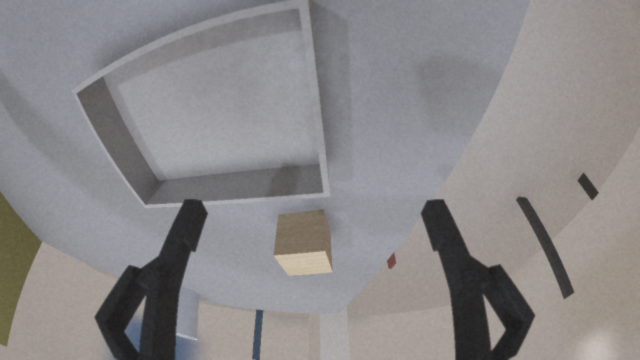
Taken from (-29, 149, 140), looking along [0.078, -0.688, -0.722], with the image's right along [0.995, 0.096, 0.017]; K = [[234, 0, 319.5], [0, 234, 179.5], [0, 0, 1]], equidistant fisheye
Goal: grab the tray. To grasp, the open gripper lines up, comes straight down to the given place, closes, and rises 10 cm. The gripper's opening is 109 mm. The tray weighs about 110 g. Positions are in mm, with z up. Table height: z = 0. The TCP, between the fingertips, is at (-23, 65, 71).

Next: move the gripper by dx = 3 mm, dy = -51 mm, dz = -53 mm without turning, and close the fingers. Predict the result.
The fingers miss it, and close on air.

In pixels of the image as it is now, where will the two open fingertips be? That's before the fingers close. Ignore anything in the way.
(244, 196) and (380, 196)
